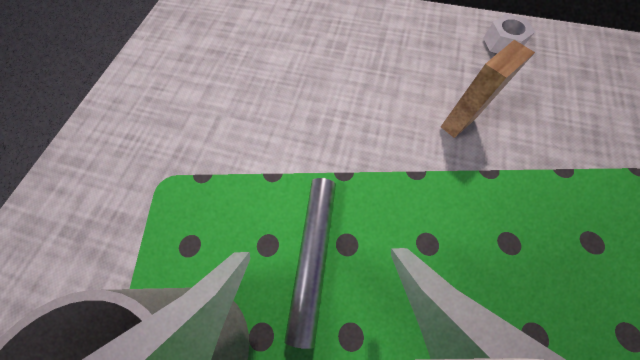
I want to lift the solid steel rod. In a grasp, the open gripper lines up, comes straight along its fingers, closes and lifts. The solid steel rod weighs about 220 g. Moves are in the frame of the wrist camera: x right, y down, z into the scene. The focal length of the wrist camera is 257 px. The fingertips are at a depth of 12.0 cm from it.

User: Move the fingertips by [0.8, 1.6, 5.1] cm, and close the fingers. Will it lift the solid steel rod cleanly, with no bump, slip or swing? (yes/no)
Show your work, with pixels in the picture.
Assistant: Open fingertips: [282, 257] and [382, 255]
Their height above the table: 1.1 cm
Way in: clear.
The fingers overlap it by 1.0 cm from their tips.
Width at the pads: 1.7 cm
Once gripped, the pads press on it about 10° from head-on.
Weight: about 220 g
Center of mass: [312, 254]
The pads can hold that.
Answer: yes

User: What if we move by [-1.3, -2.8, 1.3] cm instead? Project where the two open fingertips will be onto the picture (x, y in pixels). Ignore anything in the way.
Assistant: [231, 194] and [358, 191]

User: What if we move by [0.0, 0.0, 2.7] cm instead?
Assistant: [262, 241] and [377, 238]

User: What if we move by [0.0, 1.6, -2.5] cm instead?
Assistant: [231, 316] and [409, 313]

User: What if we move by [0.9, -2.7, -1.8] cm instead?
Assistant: [260, 201] and [426, 196]
